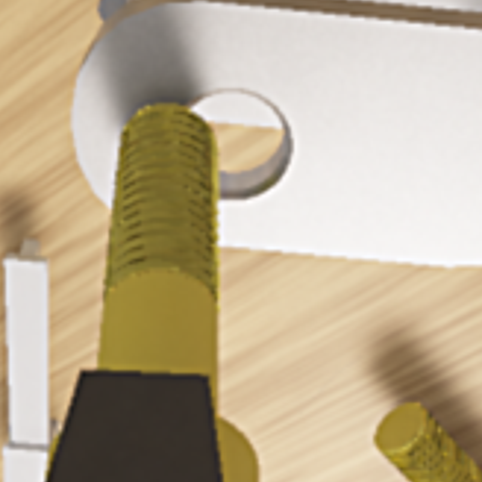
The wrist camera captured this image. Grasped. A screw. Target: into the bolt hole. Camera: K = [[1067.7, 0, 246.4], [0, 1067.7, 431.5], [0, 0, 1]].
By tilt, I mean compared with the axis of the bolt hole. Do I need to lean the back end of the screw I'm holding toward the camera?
Yes.
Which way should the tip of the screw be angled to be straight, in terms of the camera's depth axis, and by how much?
Away from the camera, 7°
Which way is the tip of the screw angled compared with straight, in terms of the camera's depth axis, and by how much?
Toward the camera, 7°
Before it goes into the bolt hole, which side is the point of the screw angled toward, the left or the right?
It's angled toward the left.
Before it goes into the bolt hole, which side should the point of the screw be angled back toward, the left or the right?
It should be angled back toward the right.
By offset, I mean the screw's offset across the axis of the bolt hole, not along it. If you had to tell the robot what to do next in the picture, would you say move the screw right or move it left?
I'd say move it right.
